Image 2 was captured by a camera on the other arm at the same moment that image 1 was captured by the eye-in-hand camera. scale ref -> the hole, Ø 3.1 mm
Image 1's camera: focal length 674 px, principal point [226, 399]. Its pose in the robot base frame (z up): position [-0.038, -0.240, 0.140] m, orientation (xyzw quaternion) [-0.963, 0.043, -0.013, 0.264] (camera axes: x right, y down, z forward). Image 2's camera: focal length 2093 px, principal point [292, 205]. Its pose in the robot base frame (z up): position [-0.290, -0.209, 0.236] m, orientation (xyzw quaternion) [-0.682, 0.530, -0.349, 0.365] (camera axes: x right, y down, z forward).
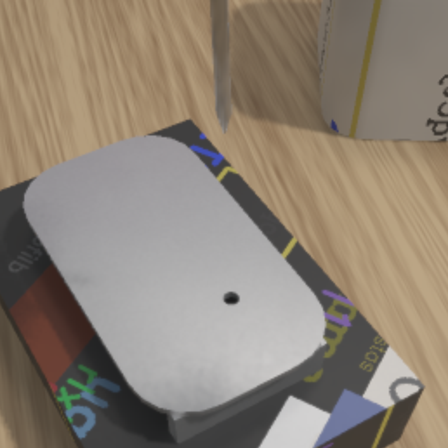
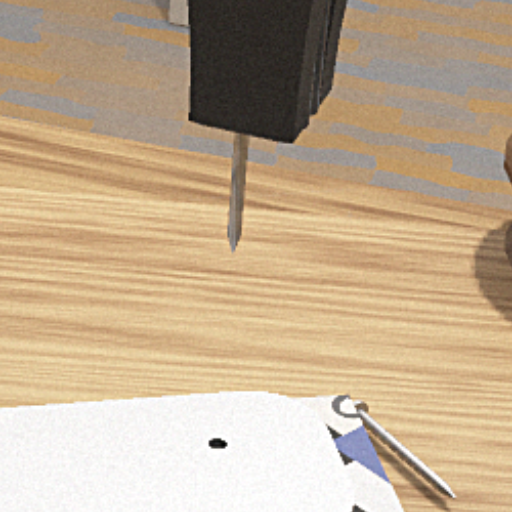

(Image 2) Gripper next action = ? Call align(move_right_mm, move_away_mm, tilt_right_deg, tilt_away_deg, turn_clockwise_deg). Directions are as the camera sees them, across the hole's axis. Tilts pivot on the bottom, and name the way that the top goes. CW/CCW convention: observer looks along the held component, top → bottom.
align(0.2, 1.2, 1, 2, 0)
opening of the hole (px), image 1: [231, 298]
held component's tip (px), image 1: [224, 133]
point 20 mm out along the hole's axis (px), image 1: [232, 216]
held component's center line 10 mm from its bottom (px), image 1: [221, 64]
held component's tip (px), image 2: [232, 252]
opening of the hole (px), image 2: [217, 443]
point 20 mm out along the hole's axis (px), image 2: [226, 336]
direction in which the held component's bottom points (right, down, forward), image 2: [-0.08, 0.85, 0.52]
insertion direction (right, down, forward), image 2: [-0.09, 0.87, 0.49]
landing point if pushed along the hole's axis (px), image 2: [215, 448]
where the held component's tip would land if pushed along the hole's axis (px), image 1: [224, 298]
